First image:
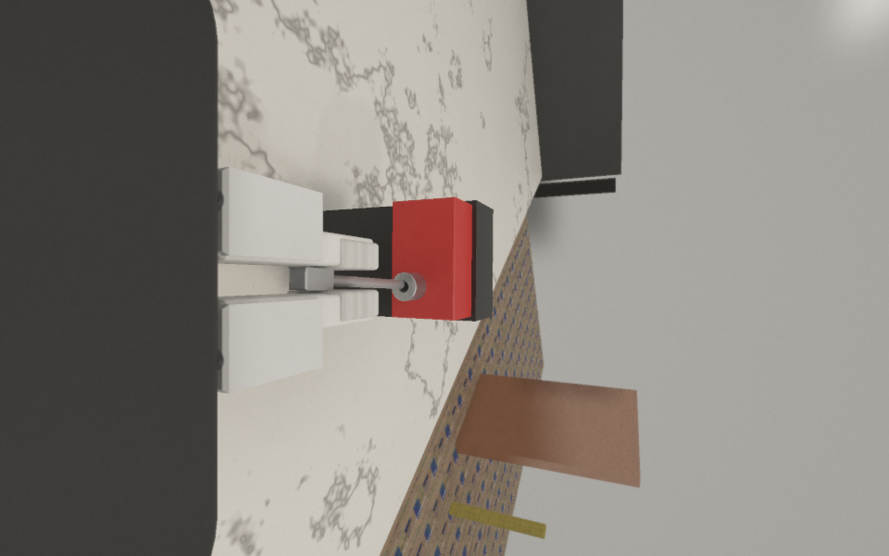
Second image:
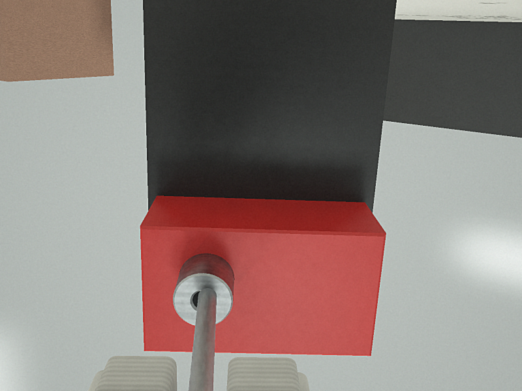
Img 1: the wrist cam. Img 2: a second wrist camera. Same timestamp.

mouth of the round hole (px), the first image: (403, 286)
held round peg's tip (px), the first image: (400, 284)
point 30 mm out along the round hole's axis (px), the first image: (366, 288)
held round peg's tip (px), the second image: (207, 296)
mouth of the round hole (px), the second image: (202, 301)
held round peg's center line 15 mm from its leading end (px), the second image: (204, 336)
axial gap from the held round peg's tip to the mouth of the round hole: 0 mm
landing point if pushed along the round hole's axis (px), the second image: (207, 295)
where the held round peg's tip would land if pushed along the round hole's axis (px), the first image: (400, 284)

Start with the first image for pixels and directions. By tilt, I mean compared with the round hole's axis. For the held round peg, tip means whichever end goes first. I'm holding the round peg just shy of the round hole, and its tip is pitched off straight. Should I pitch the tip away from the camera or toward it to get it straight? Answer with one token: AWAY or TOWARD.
TOWARD

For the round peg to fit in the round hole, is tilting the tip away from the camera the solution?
No

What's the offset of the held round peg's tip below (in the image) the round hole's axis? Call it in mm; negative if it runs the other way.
-1

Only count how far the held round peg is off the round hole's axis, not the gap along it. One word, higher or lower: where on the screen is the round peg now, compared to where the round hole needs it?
higher

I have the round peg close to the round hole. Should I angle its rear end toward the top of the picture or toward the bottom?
Bottom

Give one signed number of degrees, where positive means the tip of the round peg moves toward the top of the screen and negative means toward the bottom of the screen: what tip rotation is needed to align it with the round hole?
2

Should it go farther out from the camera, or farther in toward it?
Farther in toward the camera, 1 mm.

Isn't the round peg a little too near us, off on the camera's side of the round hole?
No
